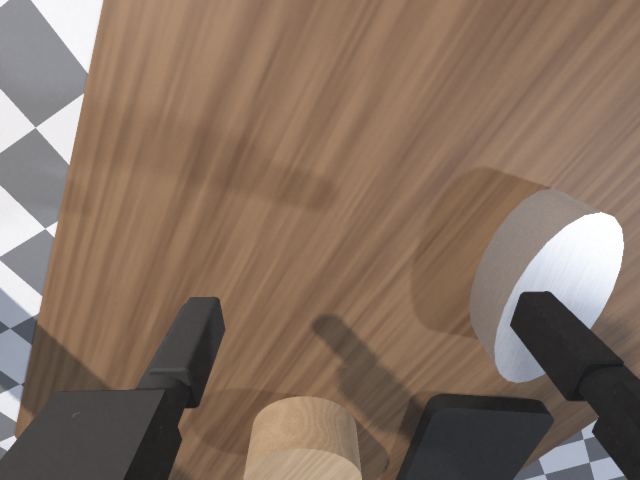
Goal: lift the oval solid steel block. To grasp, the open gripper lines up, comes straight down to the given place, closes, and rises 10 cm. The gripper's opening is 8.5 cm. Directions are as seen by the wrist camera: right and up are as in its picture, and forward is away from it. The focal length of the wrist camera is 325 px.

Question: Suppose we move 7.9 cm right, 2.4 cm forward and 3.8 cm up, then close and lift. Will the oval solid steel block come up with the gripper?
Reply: No

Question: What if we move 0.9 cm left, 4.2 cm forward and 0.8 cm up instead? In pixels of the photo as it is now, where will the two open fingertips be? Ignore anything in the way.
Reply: (231, 271) and (432, 268)

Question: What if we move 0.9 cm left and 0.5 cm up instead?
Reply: (191, 297) and (482, 292)

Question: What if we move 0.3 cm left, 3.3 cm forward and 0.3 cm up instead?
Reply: (241, 286) and (457, 282)
